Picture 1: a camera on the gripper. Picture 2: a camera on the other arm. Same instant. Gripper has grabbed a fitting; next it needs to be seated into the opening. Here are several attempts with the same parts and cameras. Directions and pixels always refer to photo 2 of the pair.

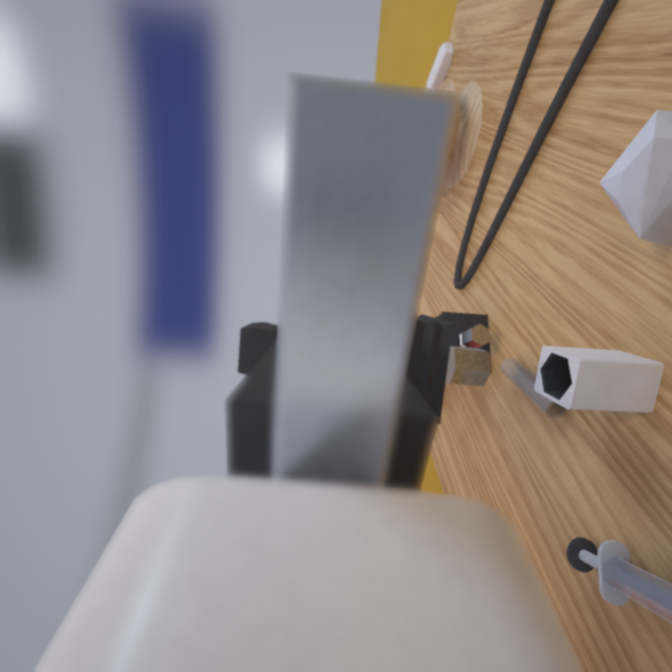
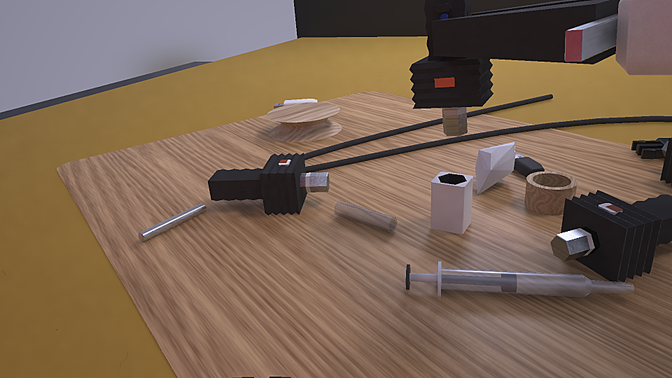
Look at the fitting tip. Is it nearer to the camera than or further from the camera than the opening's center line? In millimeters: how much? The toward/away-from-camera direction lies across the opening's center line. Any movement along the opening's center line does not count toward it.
further, 2 mm
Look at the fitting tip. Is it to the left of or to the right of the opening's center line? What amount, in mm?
right, 1 mm
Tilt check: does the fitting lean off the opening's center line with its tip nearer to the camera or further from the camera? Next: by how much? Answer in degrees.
nearer, 2.3°
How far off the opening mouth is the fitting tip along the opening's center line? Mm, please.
27 mm

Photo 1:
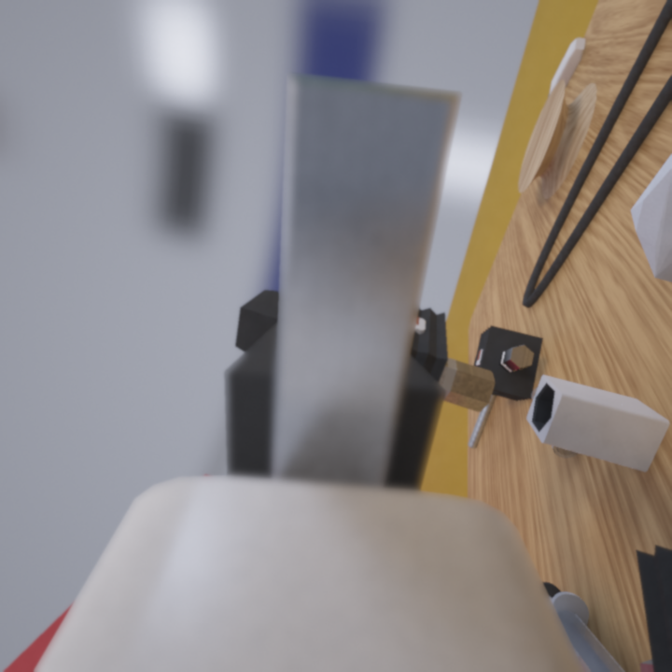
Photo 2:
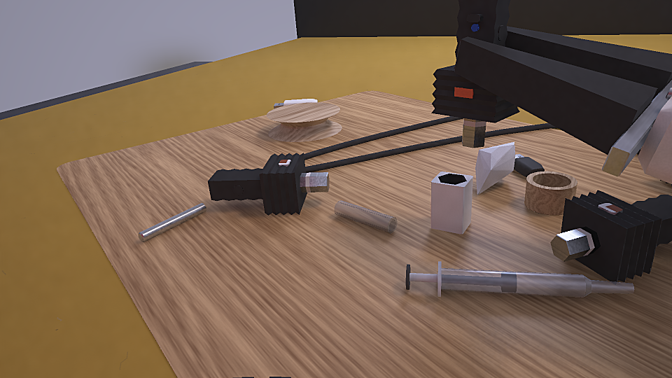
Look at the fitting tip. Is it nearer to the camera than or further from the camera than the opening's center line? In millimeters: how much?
0 mm
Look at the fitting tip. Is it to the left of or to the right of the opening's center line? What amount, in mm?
right, 11 mm
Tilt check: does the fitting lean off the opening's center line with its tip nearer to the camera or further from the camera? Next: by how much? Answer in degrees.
nearer, 2.6°
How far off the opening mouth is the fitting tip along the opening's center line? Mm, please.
21 mm

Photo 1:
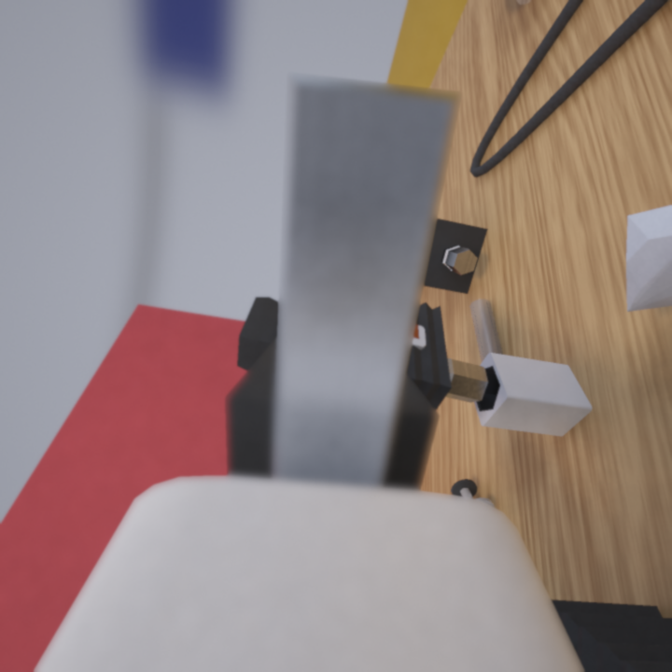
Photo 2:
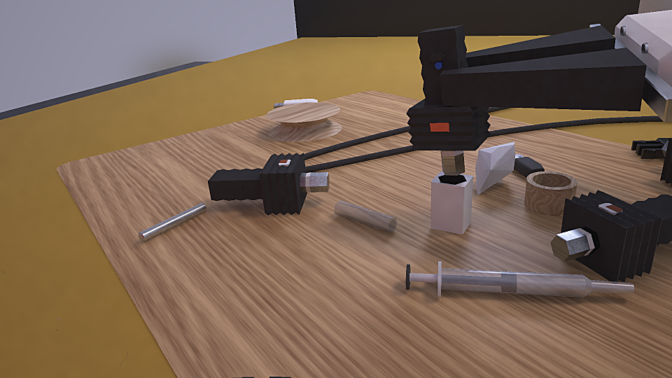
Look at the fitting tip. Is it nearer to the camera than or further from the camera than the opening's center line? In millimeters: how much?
further, 1 mm
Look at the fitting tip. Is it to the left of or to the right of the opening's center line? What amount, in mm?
right, 1 mm
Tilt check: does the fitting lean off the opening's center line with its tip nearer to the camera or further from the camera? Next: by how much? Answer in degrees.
nearer, 1.9°
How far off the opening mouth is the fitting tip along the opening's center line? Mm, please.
4 mm

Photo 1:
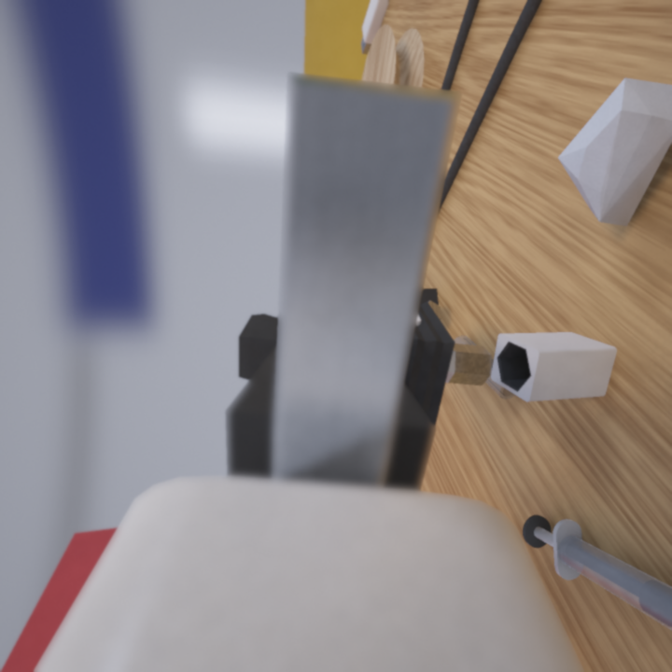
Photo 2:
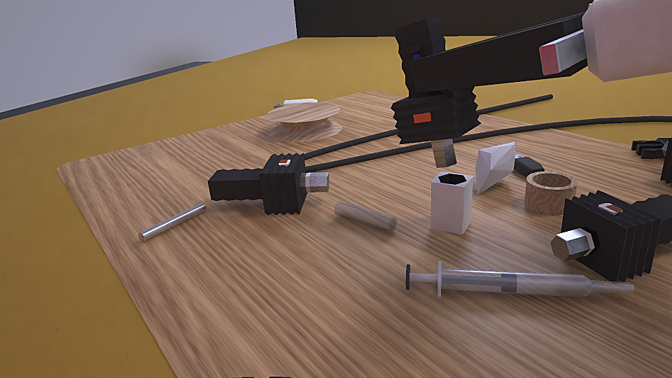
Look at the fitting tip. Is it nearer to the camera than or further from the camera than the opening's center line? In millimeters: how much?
0 mm
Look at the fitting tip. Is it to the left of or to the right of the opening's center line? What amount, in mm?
left, 3 mm
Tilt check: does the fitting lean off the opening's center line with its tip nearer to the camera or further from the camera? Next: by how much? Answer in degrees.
nearer, 6.9°
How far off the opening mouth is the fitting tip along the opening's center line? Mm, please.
9 mm

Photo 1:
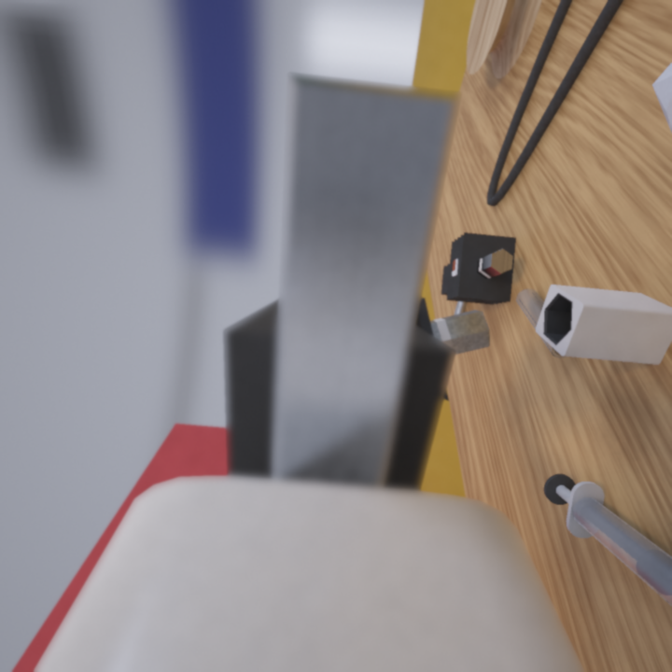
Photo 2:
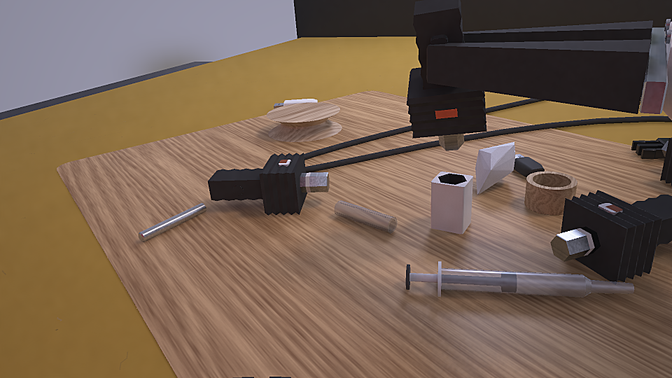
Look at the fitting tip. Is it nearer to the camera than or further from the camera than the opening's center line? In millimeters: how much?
nearer, 5 mm
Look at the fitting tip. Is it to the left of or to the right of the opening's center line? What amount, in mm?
left, 1 mm
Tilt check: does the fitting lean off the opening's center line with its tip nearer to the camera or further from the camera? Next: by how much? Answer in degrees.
further, 20.1°
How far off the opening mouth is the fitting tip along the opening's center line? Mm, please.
23 mm
